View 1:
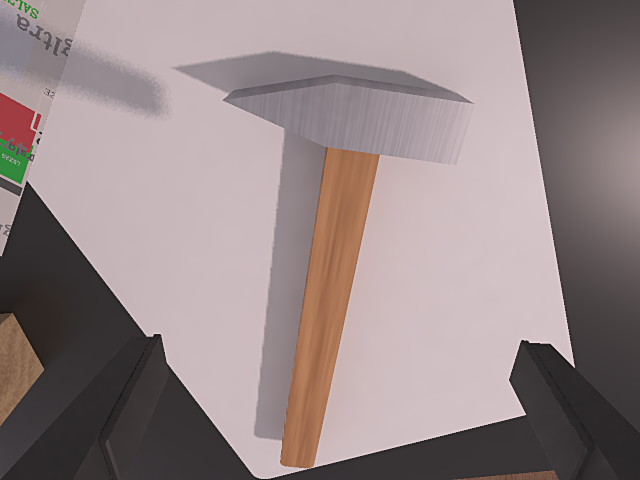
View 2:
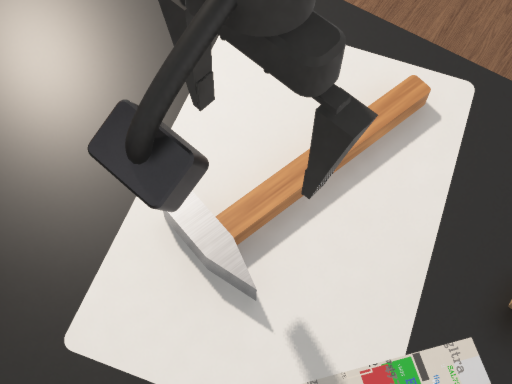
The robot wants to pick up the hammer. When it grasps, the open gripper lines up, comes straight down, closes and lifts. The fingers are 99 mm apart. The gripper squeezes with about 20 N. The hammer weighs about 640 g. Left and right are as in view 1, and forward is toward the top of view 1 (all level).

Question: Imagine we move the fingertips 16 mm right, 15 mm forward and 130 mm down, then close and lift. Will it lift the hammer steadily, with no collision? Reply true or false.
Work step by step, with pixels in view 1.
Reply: Open fingertips: [270, 162] and [455, 165]
Their height above the table: 4 mm
Way in: clear.
The fingers overlap it by 17 mm from their tips.
Width at the pads: 26 mm
Once gripped, the pads press on it head-on.
Weight: about 640 g
Center of mass: [359, 150], 11 mm horizontally from the middle of where it's gripped
The pads can hold that.
Answer: true

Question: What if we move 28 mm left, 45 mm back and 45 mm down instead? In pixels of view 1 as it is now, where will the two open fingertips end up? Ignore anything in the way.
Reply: [152, 358] and [384, 362]

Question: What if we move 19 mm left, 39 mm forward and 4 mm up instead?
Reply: [49, 240] and [474, 247]

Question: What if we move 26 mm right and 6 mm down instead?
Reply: [259, 339] and [593, 345]

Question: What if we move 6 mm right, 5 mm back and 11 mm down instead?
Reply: [198, 342] and [515, 347]

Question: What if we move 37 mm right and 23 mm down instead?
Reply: [300, 306] and [599, 311]

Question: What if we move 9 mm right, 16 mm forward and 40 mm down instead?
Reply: [221, 239] and [505, 244]

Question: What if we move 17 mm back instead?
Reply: [175, 395] and [502, 401]
